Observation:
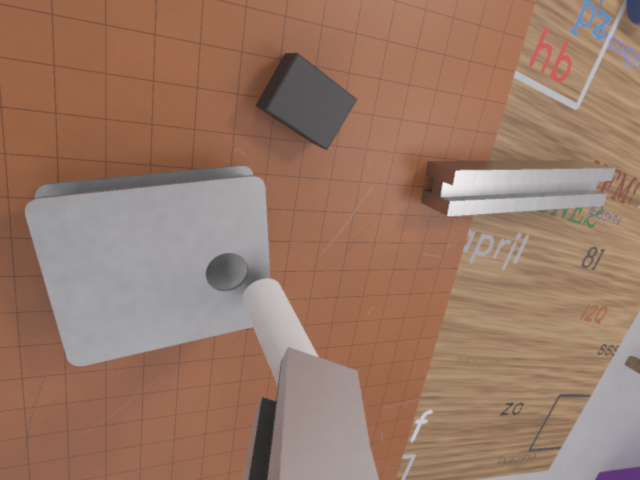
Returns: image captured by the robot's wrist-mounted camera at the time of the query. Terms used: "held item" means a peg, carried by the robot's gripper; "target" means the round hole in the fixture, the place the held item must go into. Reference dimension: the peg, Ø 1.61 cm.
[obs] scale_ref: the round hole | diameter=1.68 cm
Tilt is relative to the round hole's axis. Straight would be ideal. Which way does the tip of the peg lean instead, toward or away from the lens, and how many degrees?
Toward the lens, 12.5°

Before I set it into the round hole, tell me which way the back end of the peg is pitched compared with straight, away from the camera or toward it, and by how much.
Away from the camera by 12.5°

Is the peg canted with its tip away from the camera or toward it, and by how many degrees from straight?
Tip toward the camera, 12.5°

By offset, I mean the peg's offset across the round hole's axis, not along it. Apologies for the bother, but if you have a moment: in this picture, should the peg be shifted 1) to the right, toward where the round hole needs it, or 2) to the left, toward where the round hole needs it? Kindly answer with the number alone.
2

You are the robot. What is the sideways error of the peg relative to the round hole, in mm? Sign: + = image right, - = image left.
+8.0 mm

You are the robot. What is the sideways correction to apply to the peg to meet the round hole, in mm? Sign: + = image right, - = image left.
-8.0 mm

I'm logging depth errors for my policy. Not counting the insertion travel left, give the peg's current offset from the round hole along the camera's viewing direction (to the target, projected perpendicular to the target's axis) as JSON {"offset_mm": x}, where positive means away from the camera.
{"offset_mm": 12.3}
